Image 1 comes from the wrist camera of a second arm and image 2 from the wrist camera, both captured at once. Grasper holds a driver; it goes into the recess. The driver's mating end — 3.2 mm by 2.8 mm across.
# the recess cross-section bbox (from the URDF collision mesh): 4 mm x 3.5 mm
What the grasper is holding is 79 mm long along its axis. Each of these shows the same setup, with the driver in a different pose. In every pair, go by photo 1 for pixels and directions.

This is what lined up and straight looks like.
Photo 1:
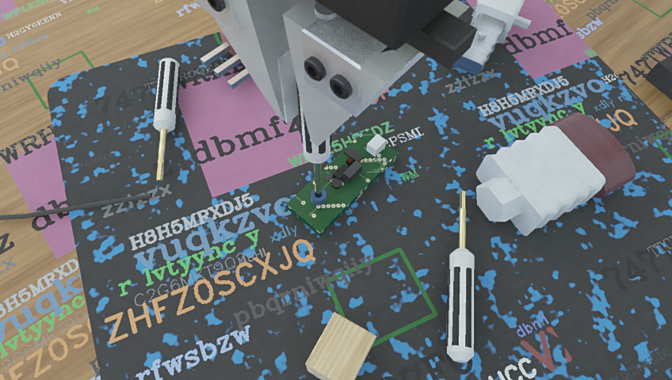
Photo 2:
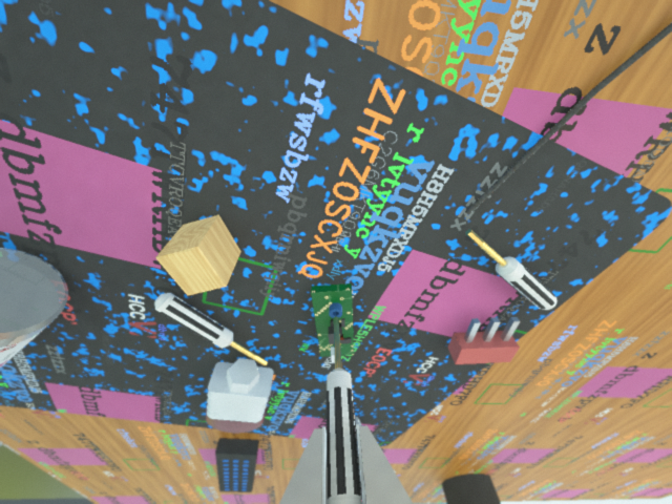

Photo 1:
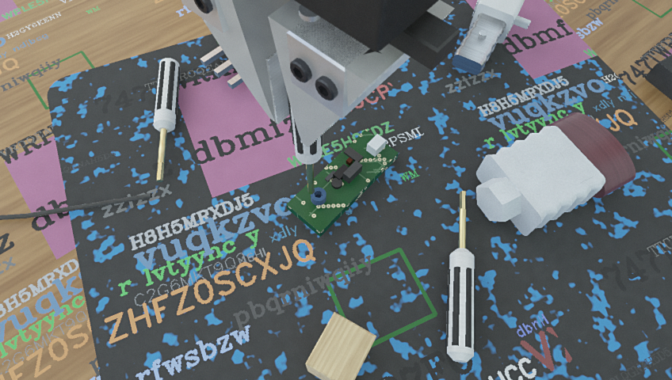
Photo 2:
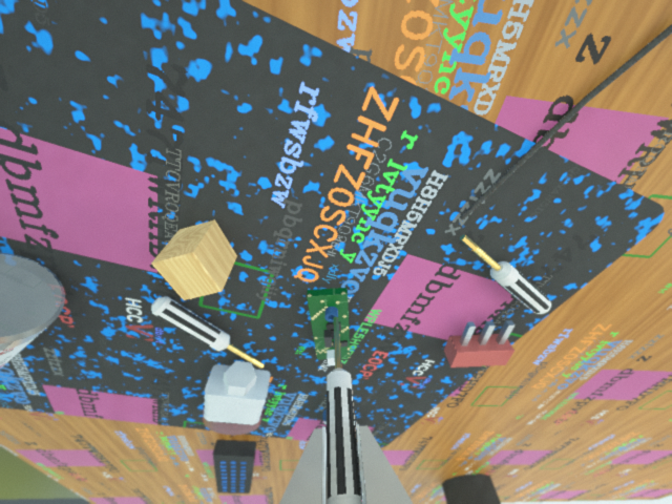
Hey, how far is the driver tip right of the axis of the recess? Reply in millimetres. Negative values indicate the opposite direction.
-3.3

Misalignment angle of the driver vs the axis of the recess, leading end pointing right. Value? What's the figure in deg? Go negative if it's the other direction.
0

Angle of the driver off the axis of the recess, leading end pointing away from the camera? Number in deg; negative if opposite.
0

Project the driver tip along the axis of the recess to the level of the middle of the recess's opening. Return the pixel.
x=311, y=194

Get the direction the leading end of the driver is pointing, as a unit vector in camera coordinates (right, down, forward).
[-0.02, 0.47, 0.88]

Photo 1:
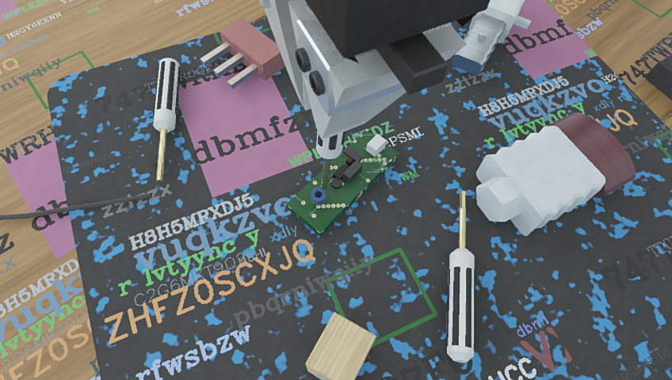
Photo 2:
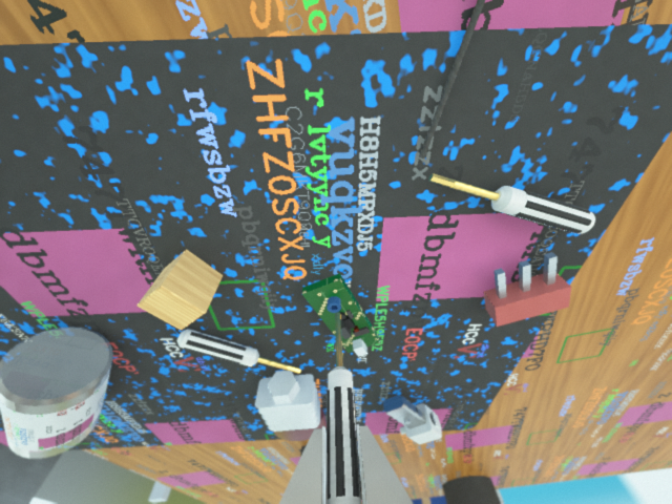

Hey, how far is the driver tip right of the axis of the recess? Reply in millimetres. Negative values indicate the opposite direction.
2.8

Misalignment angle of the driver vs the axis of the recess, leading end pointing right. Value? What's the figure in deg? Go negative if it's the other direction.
-4

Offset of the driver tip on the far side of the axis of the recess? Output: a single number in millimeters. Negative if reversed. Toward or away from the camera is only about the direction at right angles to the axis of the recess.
3.1

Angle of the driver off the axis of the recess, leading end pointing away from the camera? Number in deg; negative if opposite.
-1

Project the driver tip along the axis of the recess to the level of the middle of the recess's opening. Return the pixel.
x=324, y=188

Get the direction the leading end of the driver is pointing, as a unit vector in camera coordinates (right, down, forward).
[-0.08, 0.48, 0.87]

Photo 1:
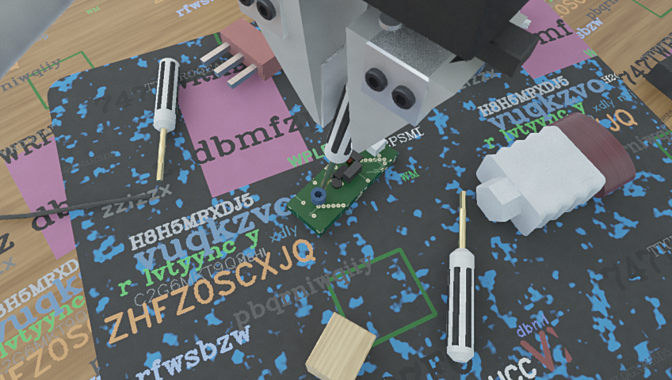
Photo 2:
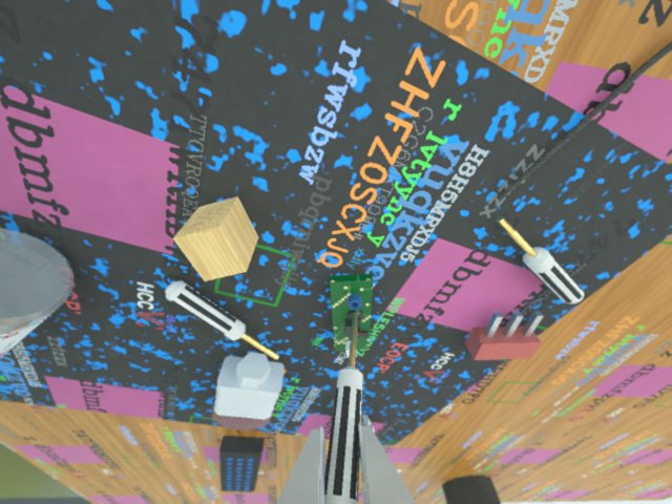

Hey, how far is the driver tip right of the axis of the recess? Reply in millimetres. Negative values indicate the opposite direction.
2.5

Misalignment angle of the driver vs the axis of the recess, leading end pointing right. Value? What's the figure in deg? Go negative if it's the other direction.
-10

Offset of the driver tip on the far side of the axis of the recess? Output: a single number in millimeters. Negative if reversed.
3.1

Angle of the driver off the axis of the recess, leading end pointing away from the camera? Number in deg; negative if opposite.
3

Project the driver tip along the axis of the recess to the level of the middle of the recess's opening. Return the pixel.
x=323, y=188

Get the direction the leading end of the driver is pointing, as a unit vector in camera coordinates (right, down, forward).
[-0.19, 0.42, 0.89]

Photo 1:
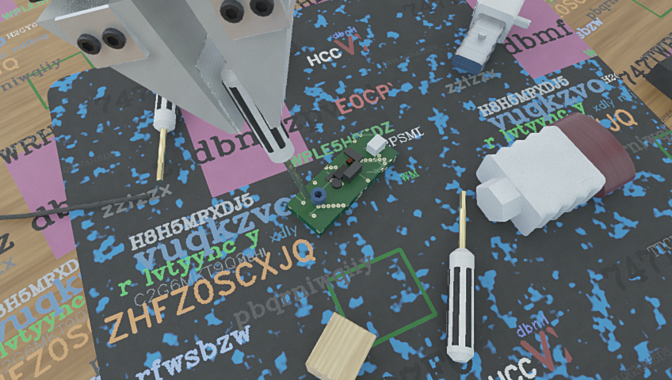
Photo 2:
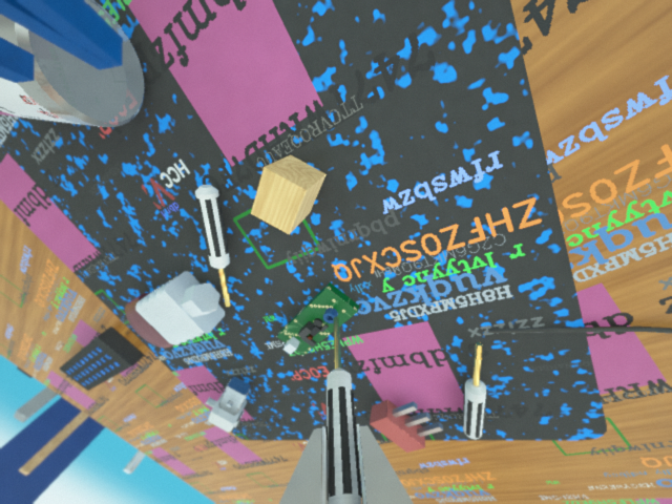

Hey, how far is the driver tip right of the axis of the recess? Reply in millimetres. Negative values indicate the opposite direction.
-5.1

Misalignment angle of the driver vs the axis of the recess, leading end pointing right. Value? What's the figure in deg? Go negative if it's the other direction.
16

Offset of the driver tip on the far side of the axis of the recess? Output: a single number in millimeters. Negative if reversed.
-3.0

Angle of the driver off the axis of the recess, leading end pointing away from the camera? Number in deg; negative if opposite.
-9

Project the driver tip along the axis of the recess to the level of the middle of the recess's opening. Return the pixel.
x=308, y=200

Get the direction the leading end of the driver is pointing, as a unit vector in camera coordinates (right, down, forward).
[0.27, 0.57, 0.78]

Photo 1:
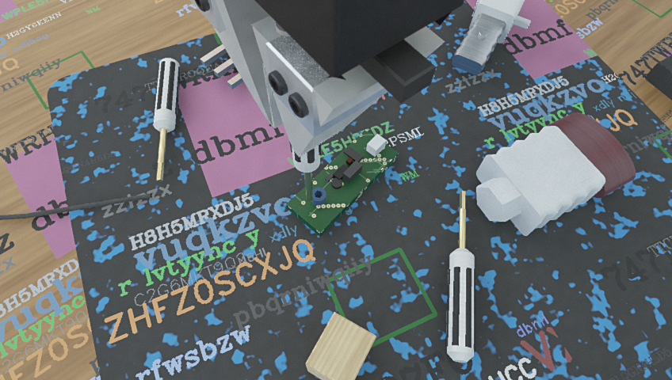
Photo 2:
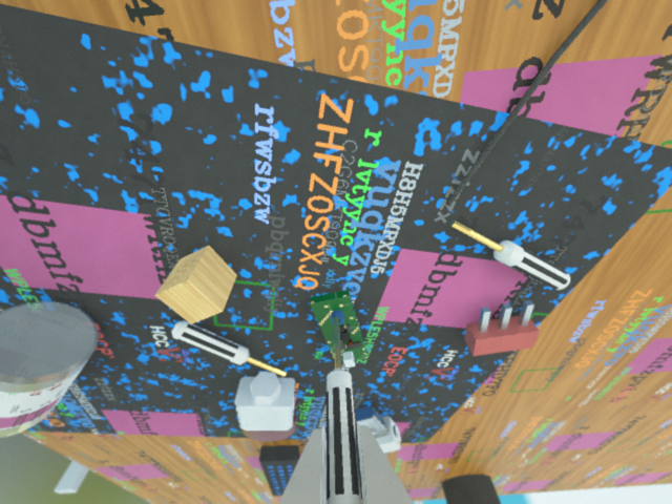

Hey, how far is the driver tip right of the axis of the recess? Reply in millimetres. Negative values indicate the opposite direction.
-4.2

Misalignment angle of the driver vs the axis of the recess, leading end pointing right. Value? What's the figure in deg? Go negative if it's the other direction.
0

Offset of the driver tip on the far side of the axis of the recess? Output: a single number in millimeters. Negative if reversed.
-3.6

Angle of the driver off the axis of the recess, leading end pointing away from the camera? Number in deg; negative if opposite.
0

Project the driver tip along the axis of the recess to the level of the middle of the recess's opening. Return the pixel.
x=309, y=201

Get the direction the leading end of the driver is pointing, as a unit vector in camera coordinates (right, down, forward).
[-0.02, 0.47, 0.88]
